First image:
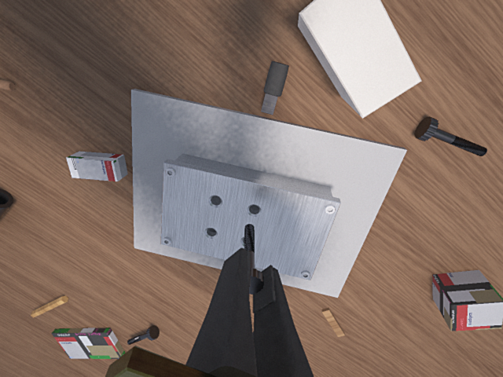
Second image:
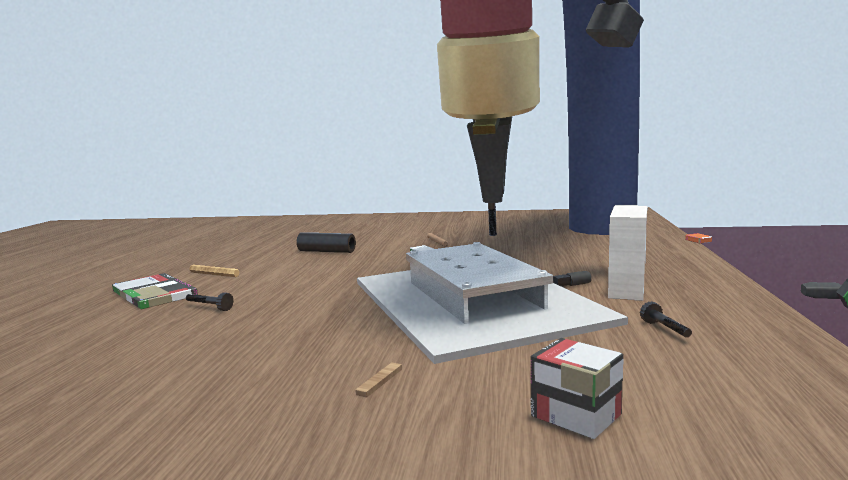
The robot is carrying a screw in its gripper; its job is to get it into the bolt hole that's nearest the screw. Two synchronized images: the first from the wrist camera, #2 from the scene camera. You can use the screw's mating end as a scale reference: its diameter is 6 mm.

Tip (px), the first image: [249, 227]
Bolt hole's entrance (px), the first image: [254, 210]
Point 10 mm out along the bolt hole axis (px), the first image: [252, 218]
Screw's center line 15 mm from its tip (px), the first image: [249, 245]
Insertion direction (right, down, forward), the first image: [0.14, -0.44, 0.89]
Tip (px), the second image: [493, 234]
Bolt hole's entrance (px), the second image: [492, 262]
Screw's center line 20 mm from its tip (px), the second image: [491, 210]
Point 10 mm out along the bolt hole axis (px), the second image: [492, 249]
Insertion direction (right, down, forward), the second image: [0.05, 0.97, 0.22]
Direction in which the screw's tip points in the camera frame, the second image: [0.09, 0.91, 0.40]
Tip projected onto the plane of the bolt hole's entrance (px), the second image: [493, 261]
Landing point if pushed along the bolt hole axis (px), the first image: [254, 209]
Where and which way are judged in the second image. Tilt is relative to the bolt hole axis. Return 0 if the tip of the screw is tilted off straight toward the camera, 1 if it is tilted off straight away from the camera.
1
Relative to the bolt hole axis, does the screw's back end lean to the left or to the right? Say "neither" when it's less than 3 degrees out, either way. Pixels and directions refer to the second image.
neither
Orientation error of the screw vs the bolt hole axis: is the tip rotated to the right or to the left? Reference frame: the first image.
Left
